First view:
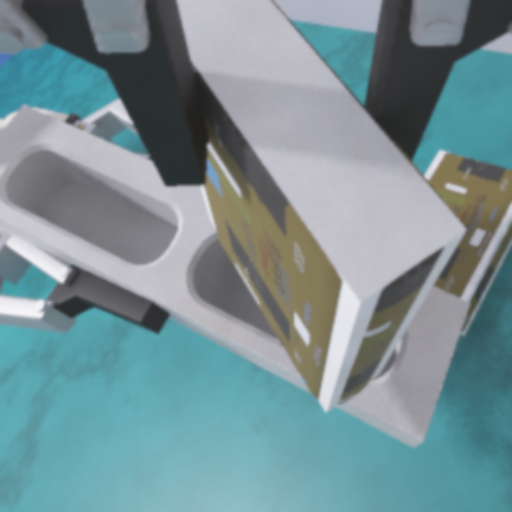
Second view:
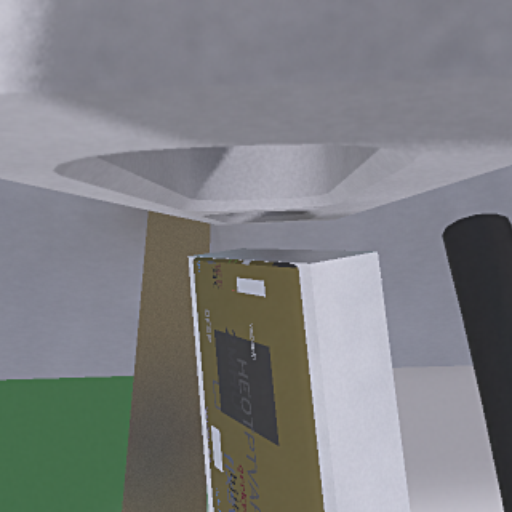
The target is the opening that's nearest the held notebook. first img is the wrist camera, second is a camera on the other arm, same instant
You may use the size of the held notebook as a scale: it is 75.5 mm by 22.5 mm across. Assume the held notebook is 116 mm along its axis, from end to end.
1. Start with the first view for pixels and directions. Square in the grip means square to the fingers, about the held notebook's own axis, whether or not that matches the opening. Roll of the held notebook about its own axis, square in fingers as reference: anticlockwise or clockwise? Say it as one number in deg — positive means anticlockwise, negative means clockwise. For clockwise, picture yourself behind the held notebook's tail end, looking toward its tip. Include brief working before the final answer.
Across its tip, its midline runs from [264, 310] to [315, 277]
Square in the fingers, that would run from [260, 294] to [320, 292]
So it's rolled about 31° anticlockwise
Answer: +31
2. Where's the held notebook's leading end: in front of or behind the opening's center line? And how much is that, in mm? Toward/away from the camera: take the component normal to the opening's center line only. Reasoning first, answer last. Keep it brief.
The first view: tip at [290, 293], opening at [292, 301]
The second view: tip at [267, 254], opening at [266, 218]
Let g be the gap along the axis, d the offset away from the first view's camera, and s the offset to the right in the first view
s ≈ 0.0 mm
In the first view it looks 2.8 mm out along the axis: 0.26 g + 0.97 d = 2.8
In the second view it looks 10.7 mm out along the axis: 1.0 g - 0.03 d + 0.02 s = 10.7
Solving: g = 10.7 mm, d = 0.0 mm
Answer: 0.0 mm
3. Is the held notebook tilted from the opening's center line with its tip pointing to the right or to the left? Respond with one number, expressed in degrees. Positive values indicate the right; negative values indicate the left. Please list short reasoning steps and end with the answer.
Tip at [290, 293]
50 mm back along its center line: [288, 237]
If it were straight, that would be at [273, 243]
The difference has a component of 16.5 px to the right
At about 3.73 px/mm, that's 16.5 / 3.73 = 4.4 mm
Its tail end leans asin(4.4 / 50) = 5° that way, so its tip points to the left
Answer: -5
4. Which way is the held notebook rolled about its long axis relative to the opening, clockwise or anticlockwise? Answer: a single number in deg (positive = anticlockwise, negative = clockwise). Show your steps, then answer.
Across its tip, its midline runs from [264, 310] to [315, 277]
Matched to the opening, that would run from [276, 321] to [303, 267]
So it's rolled about 31° clockwise
Answer: -31
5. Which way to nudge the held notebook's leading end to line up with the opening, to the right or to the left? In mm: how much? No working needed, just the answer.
0.0 mm
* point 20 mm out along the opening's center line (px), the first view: [287, 286]
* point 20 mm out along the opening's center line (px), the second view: [268, 286]
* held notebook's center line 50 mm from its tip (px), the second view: [285, 432]
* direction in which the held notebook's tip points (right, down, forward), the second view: [-0.11, -0.99, 0.13]
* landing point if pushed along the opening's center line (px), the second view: [266, 218]
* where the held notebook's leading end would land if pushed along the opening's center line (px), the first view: [293, 301]
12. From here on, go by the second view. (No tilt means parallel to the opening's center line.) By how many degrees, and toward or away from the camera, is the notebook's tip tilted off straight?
3 degrees, toward the camera.
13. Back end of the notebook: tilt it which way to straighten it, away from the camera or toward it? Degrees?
Toward the camera, 3°
